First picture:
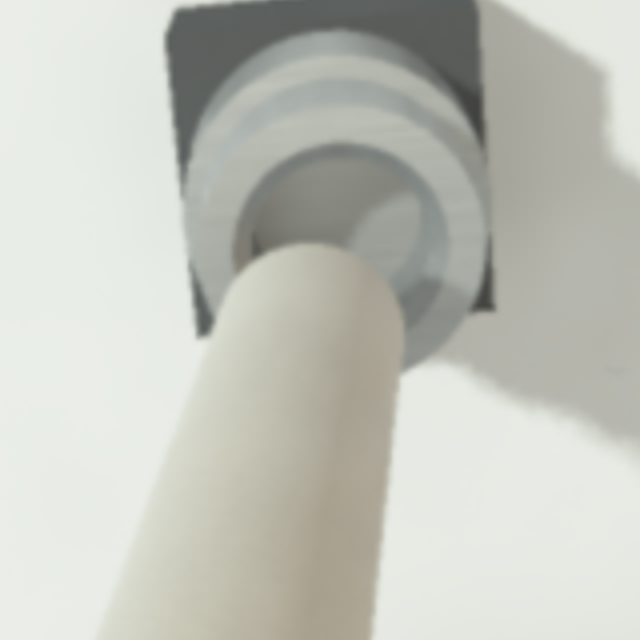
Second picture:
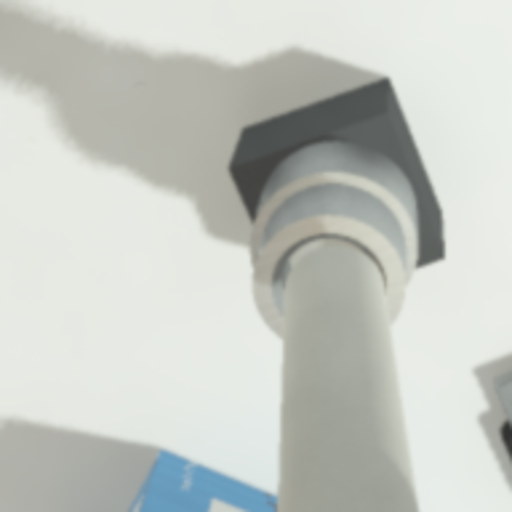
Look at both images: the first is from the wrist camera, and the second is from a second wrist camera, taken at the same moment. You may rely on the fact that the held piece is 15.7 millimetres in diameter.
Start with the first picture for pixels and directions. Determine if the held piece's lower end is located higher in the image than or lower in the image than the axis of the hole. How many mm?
lower, 4.2 mm
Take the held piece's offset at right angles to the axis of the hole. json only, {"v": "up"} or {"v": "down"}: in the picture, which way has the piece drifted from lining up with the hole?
{"v": "down"}
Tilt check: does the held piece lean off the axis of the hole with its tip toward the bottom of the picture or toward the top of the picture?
up
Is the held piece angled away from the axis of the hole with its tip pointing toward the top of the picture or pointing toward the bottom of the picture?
up
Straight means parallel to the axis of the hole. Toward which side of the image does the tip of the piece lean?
Right
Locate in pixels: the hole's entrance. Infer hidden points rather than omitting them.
(340, 250)
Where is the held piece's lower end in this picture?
(310, 334)
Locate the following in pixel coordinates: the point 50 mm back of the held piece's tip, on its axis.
(250, 581)
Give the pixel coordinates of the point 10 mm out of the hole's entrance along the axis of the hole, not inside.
(343, 278)
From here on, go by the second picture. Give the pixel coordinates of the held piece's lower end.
(334, 292)
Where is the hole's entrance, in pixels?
(329, 286)
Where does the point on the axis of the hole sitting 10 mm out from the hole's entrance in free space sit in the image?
(325, 312)
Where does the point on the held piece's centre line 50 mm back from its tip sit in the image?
(344, 443)
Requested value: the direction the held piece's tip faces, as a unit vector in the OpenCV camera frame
[-0.14, -0.27, 0.95]
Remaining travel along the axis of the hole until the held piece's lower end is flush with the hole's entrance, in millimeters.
12.5 mm
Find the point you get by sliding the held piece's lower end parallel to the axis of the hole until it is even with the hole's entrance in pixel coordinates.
(338, 260)
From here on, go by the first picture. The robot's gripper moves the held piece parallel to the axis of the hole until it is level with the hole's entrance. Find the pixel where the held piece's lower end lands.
(308, 296)
